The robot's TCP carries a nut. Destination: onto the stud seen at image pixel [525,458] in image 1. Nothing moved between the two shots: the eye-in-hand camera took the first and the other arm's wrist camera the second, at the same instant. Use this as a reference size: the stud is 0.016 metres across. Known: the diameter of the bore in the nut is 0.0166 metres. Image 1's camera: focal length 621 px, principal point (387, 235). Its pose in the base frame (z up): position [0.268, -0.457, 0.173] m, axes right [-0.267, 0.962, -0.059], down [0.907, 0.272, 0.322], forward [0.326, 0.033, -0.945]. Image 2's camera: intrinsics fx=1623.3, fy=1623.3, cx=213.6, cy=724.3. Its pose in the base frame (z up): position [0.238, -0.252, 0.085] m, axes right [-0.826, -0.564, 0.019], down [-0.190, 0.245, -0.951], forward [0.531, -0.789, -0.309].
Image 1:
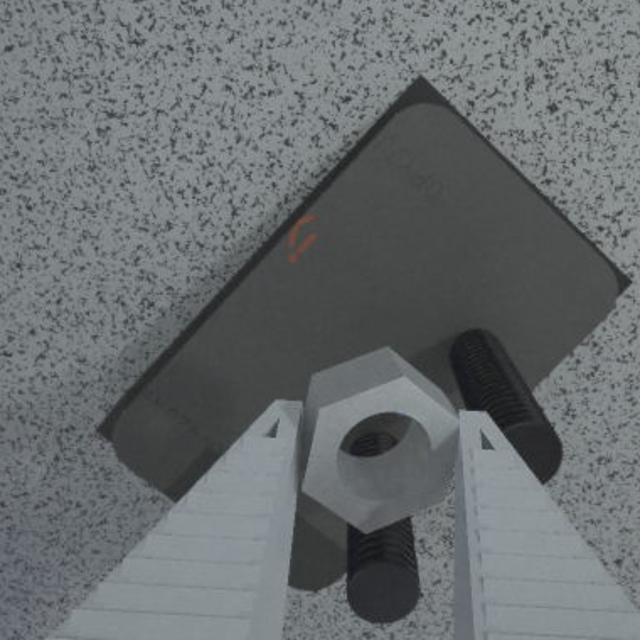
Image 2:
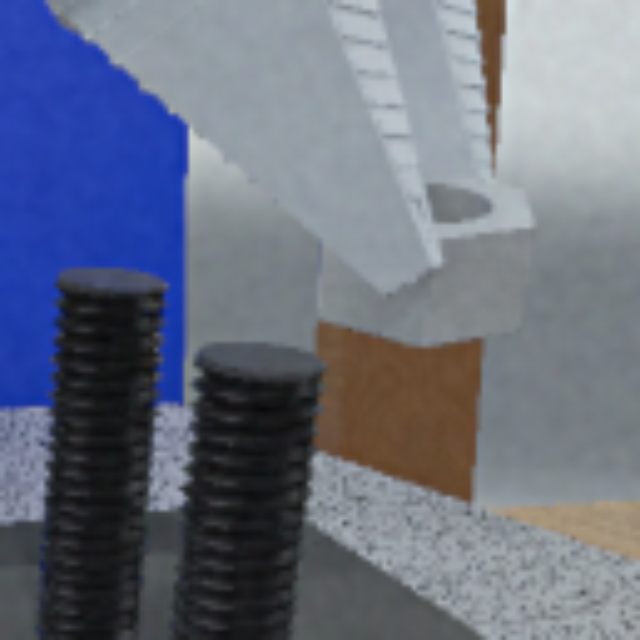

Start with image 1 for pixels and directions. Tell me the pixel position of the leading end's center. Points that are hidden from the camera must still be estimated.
(370, 418)

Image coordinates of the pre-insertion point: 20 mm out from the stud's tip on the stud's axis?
(557, 524)

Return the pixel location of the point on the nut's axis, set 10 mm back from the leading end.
(380, 445)

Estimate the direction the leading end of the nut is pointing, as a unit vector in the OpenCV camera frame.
[-0.21, -0.21, 0.96]

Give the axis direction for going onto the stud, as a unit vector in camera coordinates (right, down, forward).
[-0.05, -0.21, 0.98]

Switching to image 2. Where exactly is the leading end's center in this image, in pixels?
(415, 306)

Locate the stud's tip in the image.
(261, 356)

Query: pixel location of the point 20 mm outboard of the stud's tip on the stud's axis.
(281, 177)

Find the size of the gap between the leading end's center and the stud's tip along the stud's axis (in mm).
2.4 mm

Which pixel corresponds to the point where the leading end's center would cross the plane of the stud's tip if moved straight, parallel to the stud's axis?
(412, 324)

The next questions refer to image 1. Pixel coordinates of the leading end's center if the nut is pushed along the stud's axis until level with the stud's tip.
(369, 412)

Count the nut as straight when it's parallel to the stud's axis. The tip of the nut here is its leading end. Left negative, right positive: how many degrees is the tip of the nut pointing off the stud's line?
-8.9°

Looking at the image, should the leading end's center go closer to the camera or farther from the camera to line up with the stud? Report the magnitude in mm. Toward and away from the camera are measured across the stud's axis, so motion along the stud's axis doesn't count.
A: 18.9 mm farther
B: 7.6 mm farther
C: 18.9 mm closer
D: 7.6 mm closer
A

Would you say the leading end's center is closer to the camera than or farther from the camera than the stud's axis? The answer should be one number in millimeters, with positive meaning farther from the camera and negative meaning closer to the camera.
-18.9

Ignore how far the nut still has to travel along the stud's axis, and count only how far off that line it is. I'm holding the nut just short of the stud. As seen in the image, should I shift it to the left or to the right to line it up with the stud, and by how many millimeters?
To the right, 27.2 mm

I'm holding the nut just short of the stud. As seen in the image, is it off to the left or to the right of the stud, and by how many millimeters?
To the left, 27.2 mm

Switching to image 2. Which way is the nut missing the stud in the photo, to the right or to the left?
It's missing it to the right.

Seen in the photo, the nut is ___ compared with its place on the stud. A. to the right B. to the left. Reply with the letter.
A

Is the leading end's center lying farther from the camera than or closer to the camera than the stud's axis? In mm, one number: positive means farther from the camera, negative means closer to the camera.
27.9

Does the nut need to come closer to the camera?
Yes.
